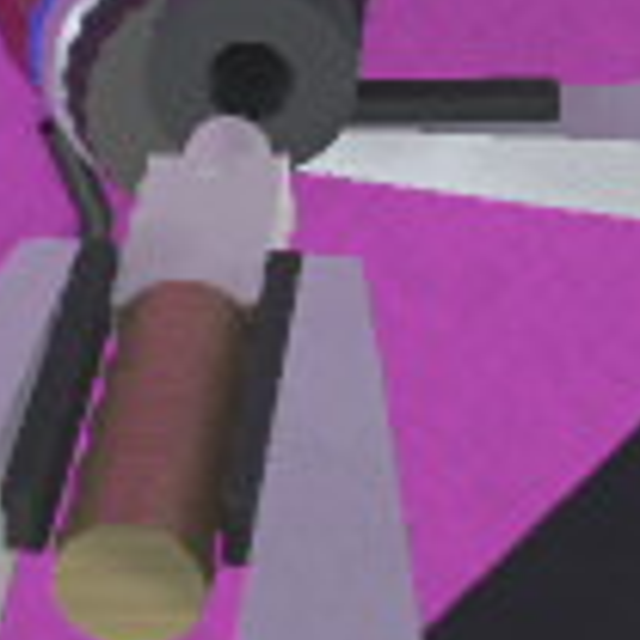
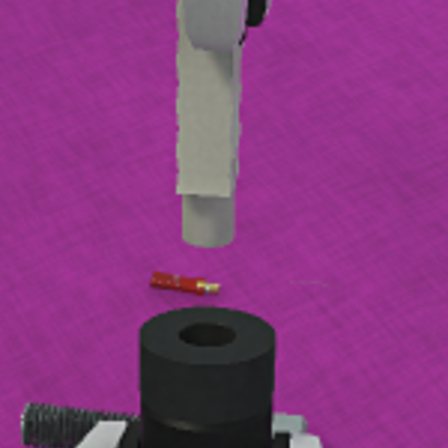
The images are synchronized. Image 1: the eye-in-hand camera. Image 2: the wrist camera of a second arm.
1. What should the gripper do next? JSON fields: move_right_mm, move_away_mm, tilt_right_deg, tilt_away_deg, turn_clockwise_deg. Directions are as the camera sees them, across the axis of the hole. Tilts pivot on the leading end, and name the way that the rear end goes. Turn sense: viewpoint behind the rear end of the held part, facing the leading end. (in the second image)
{"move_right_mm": 0.1, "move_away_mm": -0.3, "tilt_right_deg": 0, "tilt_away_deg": 0, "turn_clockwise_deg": 0}
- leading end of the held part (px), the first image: (230, 151)
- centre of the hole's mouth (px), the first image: (249, 82)
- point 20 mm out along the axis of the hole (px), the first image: (221, 203)
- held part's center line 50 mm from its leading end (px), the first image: (131, 570)
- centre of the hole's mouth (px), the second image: (207, 334)
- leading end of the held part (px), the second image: (207, 238)
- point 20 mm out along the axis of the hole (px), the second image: (209, 164)
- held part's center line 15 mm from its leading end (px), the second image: (210, 101)
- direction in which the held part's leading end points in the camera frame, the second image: [-0.05, 0.86, 0.51]
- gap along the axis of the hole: 12 mm
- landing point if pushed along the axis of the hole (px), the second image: (206, 332)
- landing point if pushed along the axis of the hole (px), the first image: (245, 84)
